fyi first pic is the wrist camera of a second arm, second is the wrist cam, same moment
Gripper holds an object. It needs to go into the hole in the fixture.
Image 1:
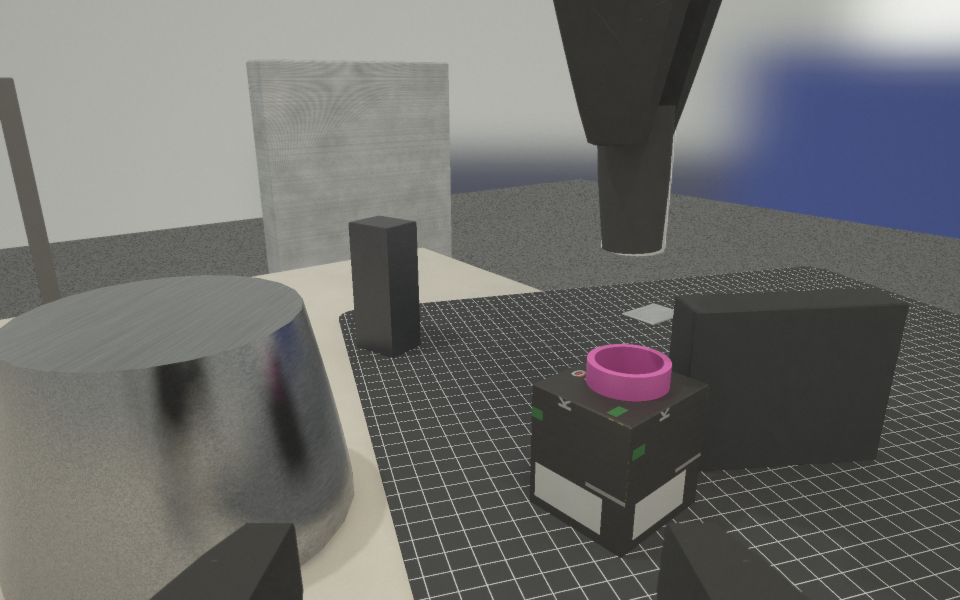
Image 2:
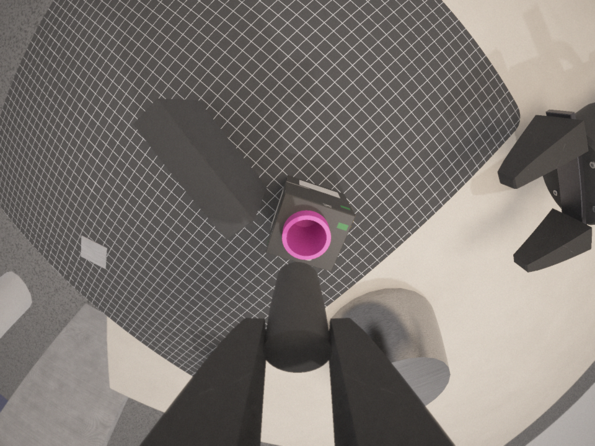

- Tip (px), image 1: [631, 247]
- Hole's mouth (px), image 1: [629, 359]
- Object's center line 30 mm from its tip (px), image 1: [634, 156]
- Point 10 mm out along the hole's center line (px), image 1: [631, 332]
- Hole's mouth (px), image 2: [306, 238]
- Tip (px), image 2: [297, 279]
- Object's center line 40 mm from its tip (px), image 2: [297, 342]
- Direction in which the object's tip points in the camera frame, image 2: [0.00, -0.42, 0.91]
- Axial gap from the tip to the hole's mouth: 38.2 mm
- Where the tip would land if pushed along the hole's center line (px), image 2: [297, 243]
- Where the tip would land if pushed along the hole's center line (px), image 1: [623, 352]
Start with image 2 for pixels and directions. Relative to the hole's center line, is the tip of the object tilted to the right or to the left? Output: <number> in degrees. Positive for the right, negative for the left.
0
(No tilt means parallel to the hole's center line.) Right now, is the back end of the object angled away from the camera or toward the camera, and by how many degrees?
Away from the camera, 3 degrees
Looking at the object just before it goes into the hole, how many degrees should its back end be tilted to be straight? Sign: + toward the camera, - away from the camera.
+3°
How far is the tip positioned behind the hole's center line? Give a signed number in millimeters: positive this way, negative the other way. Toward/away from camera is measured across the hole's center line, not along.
+3.3
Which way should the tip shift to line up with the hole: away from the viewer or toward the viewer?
Toward
